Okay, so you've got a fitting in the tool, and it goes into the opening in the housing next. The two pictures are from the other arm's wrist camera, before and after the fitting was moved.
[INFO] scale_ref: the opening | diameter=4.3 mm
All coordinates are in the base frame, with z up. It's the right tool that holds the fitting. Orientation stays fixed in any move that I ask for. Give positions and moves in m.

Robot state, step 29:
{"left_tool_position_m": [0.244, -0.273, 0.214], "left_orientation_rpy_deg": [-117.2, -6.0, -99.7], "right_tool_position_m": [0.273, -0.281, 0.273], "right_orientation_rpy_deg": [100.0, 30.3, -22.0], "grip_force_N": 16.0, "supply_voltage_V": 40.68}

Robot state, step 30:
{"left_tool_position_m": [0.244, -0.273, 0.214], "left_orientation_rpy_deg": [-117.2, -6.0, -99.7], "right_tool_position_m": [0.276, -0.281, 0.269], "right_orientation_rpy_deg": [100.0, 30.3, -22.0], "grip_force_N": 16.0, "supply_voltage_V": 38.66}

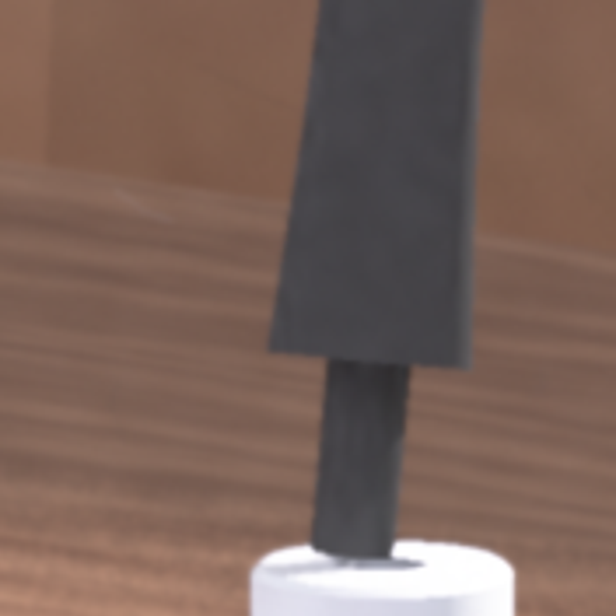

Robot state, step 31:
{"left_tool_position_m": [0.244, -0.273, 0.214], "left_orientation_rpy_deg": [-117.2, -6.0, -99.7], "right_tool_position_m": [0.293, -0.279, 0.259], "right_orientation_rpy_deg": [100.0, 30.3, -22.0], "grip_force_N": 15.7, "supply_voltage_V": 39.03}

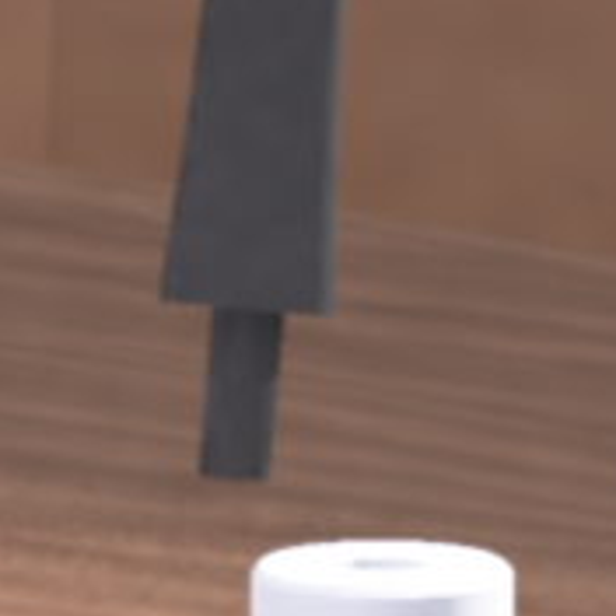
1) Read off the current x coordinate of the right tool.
0.293 m
